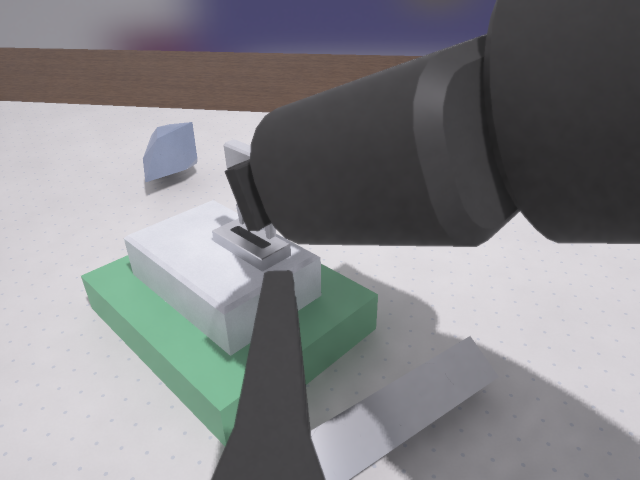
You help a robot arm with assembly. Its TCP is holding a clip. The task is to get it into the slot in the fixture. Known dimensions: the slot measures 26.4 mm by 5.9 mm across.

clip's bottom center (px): (257, 229)
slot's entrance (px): (250, 236)
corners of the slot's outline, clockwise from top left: (228, 229), (238, 225), (272, 244), (262, 249)
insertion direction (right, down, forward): [0.02, 0.85, 0.52]
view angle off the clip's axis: 57°
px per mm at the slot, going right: 2.1
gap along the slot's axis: 4.2 mm
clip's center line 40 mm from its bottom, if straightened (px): (249, 151)
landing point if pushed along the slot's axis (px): (258, 236)
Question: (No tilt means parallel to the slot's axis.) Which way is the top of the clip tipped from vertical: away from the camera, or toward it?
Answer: toward
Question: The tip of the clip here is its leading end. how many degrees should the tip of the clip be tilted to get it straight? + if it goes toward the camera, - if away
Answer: +2°
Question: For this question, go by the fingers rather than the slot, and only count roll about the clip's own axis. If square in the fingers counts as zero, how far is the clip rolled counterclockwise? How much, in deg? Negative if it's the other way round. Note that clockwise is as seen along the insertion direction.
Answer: 0
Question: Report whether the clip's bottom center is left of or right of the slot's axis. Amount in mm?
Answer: right, 3.8 mm
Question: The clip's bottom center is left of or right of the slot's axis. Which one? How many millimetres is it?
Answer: right, 3.8 mm
